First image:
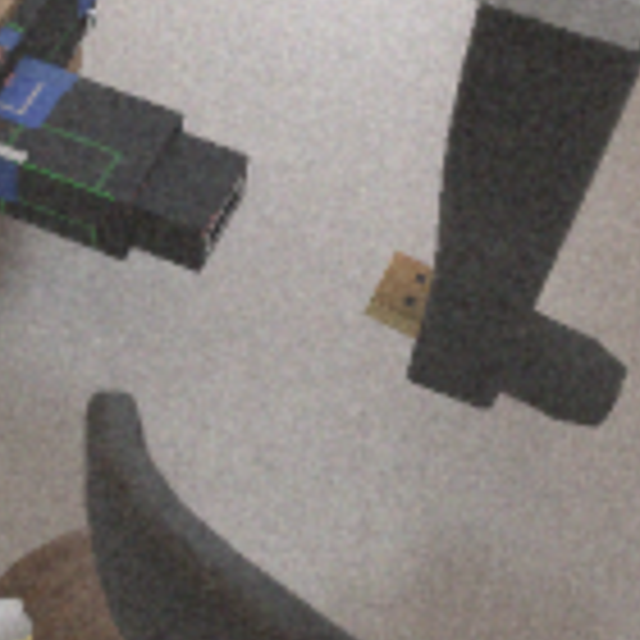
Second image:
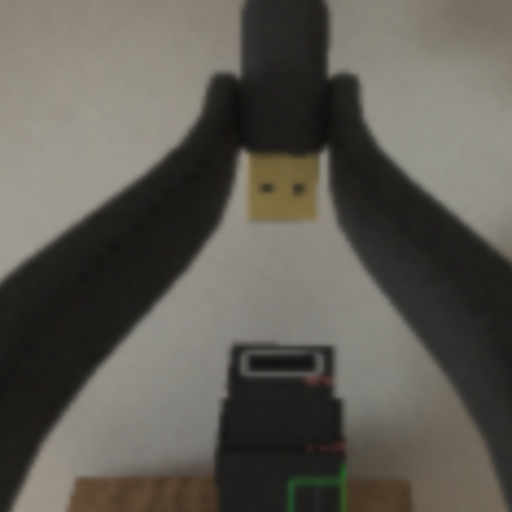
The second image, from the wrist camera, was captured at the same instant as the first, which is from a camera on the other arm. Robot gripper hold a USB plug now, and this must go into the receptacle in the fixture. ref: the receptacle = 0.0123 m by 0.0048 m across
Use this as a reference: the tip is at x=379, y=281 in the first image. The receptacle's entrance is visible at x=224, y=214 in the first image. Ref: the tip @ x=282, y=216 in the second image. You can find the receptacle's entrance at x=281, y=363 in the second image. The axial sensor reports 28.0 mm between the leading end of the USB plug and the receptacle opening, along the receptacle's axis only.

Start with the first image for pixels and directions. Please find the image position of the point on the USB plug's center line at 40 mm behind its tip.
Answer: x=605, y=394
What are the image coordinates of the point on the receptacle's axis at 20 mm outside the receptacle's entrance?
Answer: x=336, y=256
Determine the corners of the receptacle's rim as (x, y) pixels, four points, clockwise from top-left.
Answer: x=240, y=180, x=237, y=198, x=208, y=248, x=210, y=230
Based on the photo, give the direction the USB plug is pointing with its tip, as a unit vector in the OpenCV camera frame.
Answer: [-0.87, -0.46, 0.16]
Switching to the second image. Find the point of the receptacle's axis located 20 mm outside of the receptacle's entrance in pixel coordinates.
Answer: x=282, y=263
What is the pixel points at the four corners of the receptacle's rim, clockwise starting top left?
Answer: x=247, y=355, x=316, y=355, x=316, y=371, x=246, y=371
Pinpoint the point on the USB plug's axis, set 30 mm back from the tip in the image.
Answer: x=285, y=43
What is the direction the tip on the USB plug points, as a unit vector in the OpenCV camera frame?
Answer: [-0.02, 0.99, 0.16]
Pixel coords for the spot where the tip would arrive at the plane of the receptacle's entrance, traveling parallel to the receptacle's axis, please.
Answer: x=281, y=356
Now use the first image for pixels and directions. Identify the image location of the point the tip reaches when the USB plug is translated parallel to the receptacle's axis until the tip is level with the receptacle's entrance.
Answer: x=223, y=222
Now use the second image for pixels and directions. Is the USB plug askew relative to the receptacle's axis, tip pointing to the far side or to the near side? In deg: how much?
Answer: near side, 9.1°
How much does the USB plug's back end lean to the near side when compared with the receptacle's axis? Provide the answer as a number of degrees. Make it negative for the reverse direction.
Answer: -9.1
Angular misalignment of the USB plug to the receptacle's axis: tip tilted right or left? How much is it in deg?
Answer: left, 0.6°
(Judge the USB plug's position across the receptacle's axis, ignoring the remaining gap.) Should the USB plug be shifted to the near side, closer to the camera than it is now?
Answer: Yes
